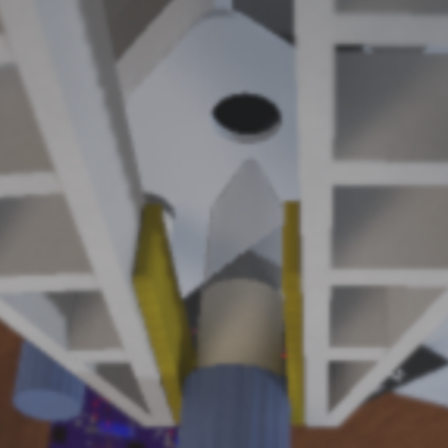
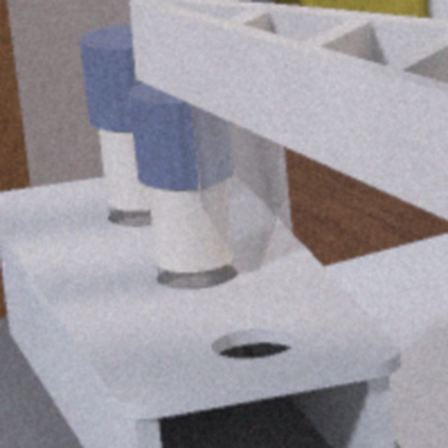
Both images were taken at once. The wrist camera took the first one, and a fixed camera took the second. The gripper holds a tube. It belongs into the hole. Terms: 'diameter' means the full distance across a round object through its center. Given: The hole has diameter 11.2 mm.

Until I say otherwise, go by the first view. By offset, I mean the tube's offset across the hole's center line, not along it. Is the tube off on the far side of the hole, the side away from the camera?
No
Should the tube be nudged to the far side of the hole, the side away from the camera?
Yes
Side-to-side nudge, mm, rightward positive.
-1 mm
